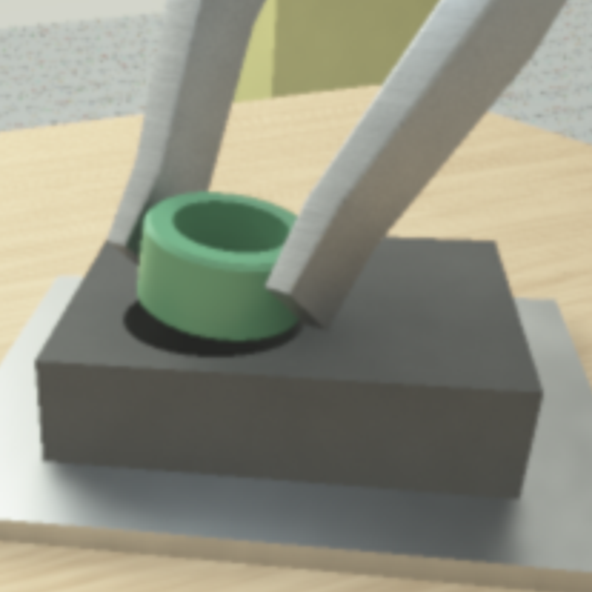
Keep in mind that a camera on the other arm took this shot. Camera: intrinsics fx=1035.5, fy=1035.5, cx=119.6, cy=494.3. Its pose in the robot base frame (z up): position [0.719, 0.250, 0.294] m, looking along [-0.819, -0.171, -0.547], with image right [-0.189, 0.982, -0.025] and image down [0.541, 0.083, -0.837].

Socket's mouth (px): [213, 318]
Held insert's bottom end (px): [219, 296]
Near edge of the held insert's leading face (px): [217, 338]
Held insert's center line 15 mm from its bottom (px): [230, 231]
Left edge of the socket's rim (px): [123, 316]
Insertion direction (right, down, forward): [0.02, 0.84, 0.55]
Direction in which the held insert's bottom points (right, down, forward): [-0.09, 0.77, 0.63]
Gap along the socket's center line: 5.2 mm
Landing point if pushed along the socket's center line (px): [218, 319]
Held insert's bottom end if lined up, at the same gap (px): [213, 295]
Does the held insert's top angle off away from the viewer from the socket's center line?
No
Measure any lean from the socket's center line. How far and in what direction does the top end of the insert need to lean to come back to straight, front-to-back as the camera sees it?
6° away from the camera
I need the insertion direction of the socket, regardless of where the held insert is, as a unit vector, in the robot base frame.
[0.00, 0.00, -1.00]
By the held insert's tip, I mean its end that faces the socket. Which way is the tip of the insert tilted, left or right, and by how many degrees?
Left, 7 degrees
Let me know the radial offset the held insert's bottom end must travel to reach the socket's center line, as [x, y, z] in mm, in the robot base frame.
[-0.4, -1.3, 0.0]
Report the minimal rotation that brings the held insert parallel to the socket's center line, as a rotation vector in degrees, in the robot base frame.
[7, -5, 0]
